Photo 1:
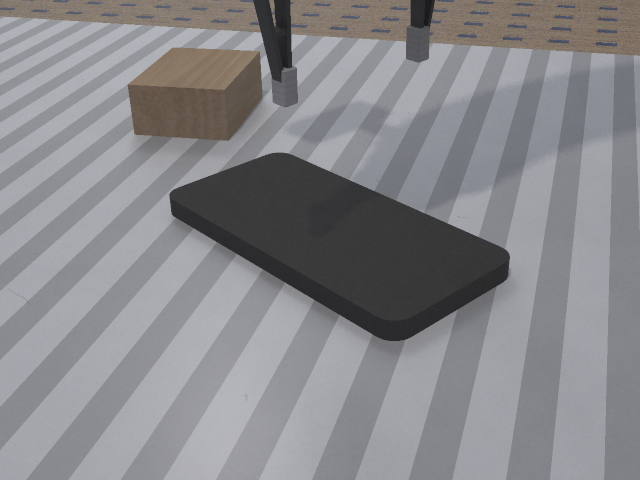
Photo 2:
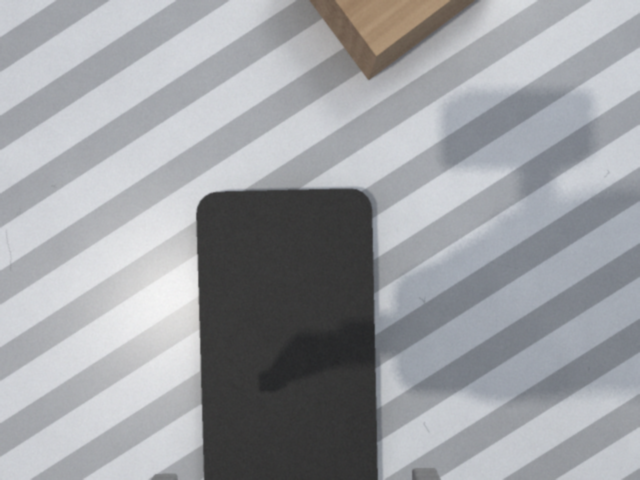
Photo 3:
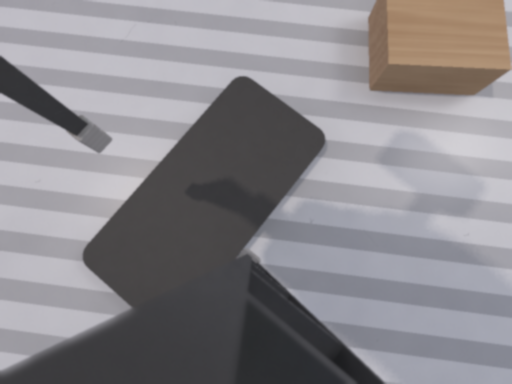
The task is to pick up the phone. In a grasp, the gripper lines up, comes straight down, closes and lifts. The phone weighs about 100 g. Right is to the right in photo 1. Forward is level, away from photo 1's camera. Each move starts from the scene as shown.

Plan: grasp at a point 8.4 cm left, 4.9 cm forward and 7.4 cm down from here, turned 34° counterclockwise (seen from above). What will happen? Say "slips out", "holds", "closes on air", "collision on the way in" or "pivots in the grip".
slips out

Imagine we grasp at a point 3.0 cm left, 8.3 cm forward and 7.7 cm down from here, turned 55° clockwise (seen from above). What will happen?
It slips out as the fingers close.

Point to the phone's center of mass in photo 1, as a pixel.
(327, 231)

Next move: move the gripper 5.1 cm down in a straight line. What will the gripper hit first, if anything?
Nothing
